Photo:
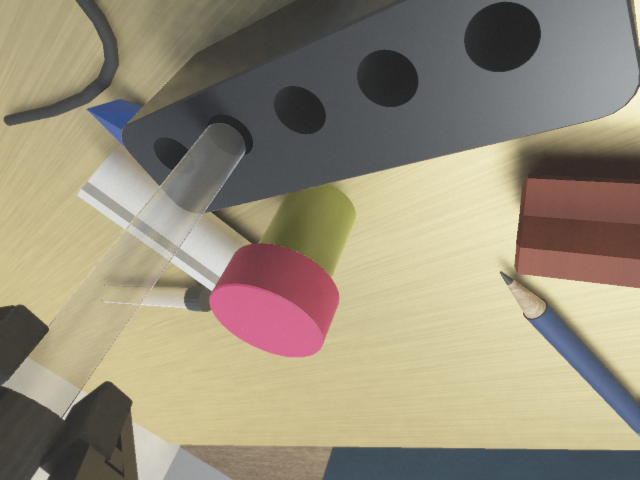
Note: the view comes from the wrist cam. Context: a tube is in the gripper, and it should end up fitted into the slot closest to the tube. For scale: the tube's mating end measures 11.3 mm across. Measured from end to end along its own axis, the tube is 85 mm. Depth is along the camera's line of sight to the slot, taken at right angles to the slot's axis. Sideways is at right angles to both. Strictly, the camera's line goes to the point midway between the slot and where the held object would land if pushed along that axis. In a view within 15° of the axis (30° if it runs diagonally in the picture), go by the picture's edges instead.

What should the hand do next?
It's lined up and straight, so slide it straight in.
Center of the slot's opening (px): (230, 135)
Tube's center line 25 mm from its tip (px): (177, 206)
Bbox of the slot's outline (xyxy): [207, 114, 253, 155]
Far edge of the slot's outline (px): (220, 148)
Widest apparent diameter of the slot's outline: 52 px
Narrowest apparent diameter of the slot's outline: 34 px
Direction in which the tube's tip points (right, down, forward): [0.33, -0.72, 0.61]
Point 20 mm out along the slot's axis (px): (192, 186)
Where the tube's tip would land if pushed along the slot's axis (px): (229, 136)
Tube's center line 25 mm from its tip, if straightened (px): (177, 206)
